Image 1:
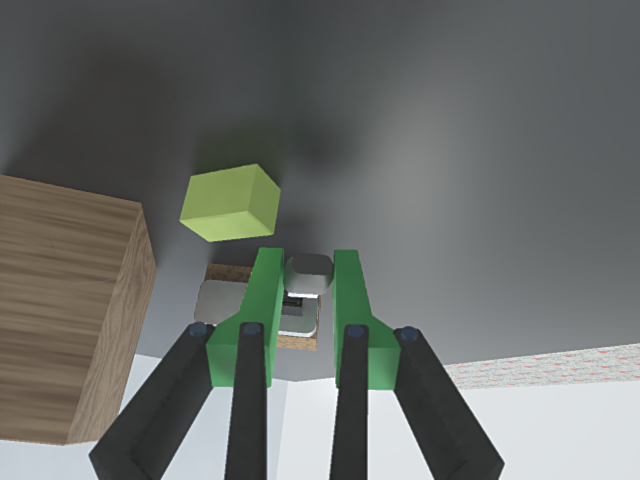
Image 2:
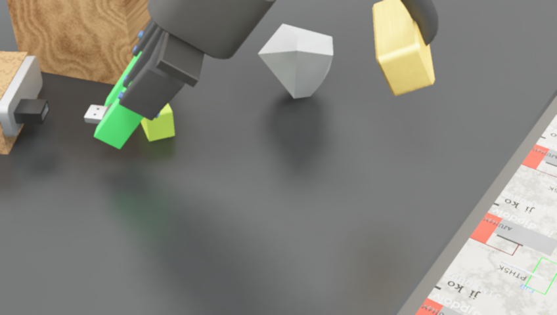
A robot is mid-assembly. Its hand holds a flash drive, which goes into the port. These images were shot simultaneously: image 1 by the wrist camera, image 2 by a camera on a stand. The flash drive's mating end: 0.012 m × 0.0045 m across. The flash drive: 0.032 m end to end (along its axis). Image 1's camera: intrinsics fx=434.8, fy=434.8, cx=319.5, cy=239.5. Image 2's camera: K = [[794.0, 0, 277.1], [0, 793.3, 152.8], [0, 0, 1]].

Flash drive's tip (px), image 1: (302, 291)
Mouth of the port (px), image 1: (286, 297)
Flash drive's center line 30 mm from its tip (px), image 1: (311, 265)
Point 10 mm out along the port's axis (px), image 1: (285, 291)
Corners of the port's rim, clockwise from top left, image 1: (274, 291), (300, 293), (299, 304), (272, 301)
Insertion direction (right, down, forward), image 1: [-0.01, 0.42, 0.91]
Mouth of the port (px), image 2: (44, 111)
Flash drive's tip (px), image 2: (88, 113)
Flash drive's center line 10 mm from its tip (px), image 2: (103, 115)
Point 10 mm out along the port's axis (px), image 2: (60, 112)
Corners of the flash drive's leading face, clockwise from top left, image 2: (91, 104), (92, 110), (85, 122), (84, 116)
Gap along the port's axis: 30.7 mm
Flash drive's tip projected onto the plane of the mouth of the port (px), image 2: (38, 112)
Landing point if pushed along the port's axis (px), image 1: (304, 312)

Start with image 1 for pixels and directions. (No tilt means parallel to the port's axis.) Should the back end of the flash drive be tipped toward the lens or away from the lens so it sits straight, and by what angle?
Away from the lens, 2°

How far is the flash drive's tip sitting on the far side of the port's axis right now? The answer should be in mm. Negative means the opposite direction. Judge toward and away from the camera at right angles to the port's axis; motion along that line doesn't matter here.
-8.4

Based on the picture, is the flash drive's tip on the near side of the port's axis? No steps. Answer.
Yes

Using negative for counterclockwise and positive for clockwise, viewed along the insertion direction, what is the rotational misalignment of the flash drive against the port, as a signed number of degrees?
-5°

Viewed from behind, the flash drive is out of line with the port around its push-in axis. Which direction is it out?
Counterclockwise

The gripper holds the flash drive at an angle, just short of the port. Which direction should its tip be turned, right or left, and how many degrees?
Right, 8 degrees

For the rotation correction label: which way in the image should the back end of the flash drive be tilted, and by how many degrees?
Left, 8°
